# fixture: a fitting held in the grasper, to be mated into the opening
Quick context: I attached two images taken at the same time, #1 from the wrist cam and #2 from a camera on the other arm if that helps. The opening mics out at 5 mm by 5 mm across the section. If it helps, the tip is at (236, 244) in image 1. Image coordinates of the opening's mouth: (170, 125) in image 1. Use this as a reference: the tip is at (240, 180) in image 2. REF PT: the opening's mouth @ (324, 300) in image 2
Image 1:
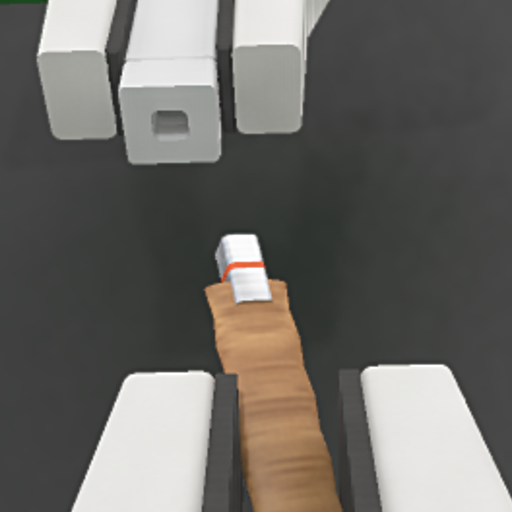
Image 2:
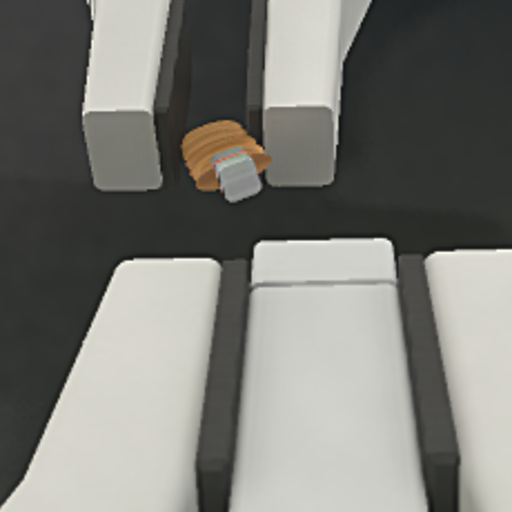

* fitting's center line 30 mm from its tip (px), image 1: (294, 497)
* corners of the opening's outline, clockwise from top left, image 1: (150, 111), (186, 110), (189, 139), (153, 140)
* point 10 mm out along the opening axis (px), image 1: (164, 170)
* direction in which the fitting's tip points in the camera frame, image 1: [-0.22, -0.79, 0.58]
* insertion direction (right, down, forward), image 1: [-0.02, -0.61, 0.80]
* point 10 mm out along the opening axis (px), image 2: (323, 244)
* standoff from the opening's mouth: 24.6 mm
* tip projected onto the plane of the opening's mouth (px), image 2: (223, 304)
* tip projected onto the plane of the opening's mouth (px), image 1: (239, 123)
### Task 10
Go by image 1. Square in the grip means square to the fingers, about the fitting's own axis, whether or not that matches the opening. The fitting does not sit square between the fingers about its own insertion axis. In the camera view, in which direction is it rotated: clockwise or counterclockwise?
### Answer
Clockwise
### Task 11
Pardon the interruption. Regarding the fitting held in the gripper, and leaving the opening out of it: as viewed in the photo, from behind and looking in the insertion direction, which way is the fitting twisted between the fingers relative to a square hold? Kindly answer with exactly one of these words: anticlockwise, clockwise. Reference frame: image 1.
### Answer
clockwise
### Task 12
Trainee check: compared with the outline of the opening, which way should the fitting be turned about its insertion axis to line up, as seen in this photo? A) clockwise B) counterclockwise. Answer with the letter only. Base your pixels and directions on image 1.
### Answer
B
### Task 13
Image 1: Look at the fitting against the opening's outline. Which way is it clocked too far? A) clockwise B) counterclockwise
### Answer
A
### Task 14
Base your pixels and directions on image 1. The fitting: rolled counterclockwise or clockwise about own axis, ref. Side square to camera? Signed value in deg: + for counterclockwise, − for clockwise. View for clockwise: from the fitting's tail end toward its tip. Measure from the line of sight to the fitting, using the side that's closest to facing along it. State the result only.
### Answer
-21
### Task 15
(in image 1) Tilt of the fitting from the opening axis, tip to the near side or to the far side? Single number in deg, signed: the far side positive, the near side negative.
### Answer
-15
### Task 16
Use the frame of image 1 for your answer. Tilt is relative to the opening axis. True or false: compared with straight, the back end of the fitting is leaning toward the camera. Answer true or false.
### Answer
false
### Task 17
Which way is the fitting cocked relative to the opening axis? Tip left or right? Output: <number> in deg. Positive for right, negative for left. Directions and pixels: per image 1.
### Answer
-14
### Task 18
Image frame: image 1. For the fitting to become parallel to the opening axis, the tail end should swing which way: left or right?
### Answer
left
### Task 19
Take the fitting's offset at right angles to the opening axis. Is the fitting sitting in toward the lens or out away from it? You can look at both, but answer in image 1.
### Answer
in
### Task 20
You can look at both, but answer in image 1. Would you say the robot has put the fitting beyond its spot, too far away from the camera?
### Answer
No
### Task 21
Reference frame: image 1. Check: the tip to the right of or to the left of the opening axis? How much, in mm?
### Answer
right, 9.5 mm
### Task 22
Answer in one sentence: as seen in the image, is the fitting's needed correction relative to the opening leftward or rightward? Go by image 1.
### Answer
Its needed correction is leftward.
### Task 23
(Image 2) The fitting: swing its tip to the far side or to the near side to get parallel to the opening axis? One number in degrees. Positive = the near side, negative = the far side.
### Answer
-18
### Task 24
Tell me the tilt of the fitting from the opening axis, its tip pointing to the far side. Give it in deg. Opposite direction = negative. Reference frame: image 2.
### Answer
-18
